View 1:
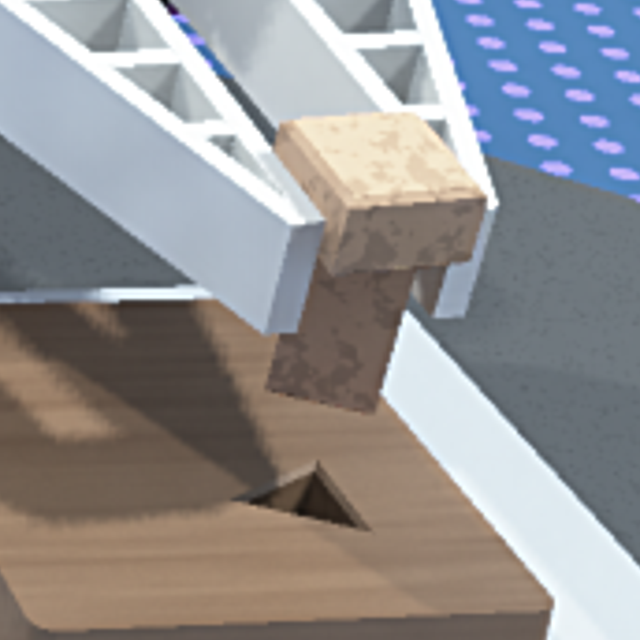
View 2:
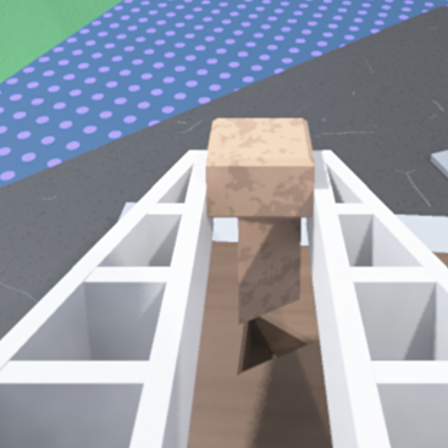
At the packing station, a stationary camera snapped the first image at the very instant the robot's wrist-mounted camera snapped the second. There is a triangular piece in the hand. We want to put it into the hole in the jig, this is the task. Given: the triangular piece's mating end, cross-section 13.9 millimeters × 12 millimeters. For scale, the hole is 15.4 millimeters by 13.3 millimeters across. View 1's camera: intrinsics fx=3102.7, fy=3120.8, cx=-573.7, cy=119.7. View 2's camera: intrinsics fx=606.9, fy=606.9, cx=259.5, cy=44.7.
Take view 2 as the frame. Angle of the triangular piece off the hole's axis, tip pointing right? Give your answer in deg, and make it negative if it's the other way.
-1.4
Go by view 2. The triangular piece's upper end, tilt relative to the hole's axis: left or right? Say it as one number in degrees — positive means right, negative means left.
1.4
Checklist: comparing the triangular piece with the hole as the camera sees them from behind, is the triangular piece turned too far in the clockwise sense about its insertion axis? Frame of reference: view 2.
No
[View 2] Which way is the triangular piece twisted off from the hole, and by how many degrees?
Counterclockwise, 5.3°
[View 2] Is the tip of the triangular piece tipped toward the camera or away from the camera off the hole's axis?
toward
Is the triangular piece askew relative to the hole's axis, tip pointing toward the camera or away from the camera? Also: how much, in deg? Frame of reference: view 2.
toward, 9.2°
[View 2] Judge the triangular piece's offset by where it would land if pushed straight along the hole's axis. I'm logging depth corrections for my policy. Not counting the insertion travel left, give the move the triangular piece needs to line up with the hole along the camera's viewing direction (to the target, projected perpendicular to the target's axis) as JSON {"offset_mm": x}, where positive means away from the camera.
{"offset_mm": 3}
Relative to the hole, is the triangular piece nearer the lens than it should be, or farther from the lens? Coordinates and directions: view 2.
Nearer
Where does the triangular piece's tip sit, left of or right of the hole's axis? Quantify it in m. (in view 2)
left, 0.001 m
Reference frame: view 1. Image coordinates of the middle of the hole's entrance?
[306, 497]
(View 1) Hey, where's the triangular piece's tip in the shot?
[320, 388]
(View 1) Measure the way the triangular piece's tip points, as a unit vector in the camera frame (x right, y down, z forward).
[-0.06, 0.83, 0.55]
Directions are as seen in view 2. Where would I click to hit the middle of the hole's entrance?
[266, 338]
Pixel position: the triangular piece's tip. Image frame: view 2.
[260, 302]
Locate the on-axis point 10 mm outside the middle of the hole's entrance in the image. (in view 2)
[265, 305]
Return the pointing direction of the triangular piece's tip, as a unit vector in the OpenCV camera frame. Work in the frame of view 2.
[0.00, 0.96, 0.29]
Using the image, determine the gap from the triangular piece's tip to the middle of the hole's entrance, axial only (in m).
0.014 m
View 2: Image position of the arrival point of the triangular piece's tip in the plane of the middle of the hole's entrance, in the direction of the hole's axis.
[261, 350]
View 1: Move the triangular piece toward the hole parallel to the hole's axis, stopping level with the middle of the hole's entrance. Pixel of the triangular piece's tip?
[302, 484]
